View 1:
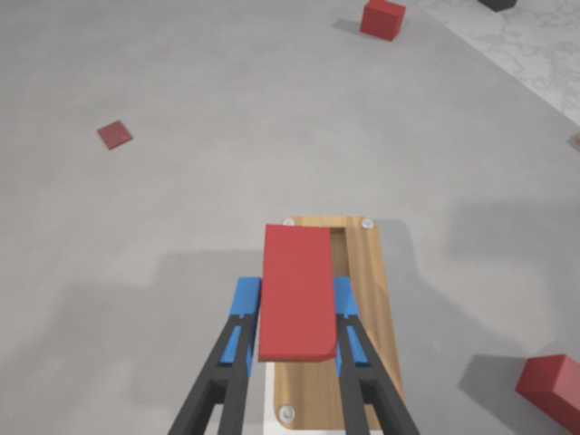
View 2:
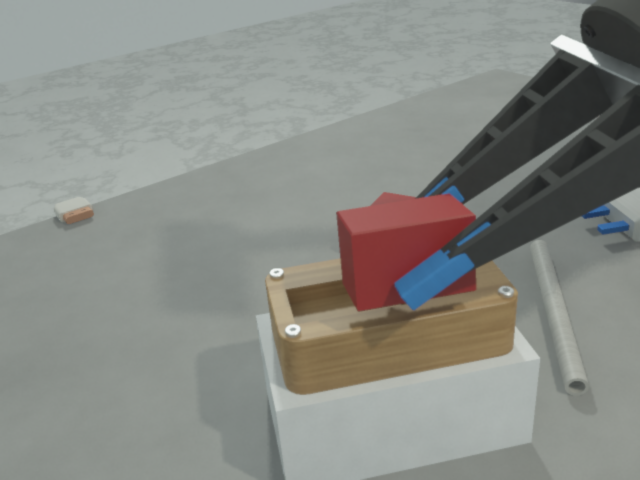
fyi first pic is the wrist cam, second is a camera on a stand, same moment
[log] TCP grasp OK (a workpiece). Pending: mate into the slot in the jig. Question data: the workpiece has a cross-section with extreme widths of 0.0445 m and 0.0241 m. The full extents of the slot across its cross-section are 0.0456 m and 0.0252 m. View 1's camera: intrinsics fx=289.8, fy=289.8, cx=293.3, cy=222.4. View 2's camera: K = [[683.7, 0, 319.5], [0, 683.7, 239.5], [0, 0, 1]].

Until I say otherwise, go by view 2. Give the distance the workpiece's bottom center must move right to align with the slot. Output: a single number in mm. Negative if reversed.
-24

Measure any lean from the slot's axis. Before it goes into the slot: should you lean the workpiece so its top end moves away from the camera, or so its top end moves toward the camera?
toward

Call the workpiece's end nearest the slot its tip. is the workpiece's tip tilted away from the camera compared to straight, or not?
no

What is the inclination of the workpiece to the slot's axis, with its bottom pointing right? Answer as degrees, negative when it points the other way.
1

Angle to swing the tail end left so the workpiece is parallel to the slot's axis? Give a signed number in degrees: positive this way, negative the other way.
-1

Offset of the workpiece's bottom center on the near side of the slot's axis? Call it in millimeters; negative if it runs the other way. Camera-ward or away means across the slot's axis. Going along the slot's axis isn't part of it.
11

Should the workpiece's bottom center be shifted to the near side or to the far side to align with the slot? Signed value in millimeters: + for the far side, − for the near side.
11

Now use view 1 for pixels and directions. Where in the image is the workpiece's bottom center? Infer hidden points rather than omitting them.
x=289, y=304

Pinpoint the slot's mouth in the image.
x=323, y=268

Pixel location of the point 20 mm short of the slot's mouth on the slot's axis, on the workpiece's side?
x=328, y=251

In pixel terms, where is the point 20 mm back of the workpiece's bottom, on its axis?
x=294, y=291

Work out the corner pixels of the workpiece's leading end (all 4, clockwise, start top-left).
x=264, y=256, x=313, y=258, x=317, y=361, x=259, y=360

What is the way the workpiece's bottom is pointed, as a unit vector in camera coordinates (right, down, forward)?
[-0.12, 0.48, 0.87]

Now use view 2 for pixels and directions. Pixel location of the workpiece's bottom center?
x=407, y=287

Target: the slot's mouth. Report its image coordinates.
x=346, y=296

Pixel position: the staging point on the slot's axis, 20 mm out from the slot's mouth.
x=343, y=253

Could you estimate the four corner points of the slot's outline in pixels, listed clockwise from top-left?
x=285, y=289, x=391, y=270, x=410, y=303, x=295, y=324

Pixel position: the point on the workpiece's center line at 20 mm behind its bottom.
x=404, y=238

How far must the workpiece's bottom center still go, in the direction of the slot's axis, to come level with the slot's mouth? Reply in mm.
10 mm

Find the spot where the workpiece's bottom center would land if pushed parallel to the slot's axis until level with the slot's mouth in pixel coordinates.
x=407, y=310

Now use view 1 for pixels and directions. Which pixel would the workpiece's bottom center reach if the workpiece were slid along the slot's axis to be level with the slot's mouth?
x=289, y=310

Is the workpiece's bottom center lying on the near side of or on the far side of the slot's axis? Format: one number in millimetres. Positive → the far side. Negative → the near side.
-23

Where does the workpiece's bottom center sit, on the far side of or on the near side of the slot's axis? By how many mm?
23 mm to the near side
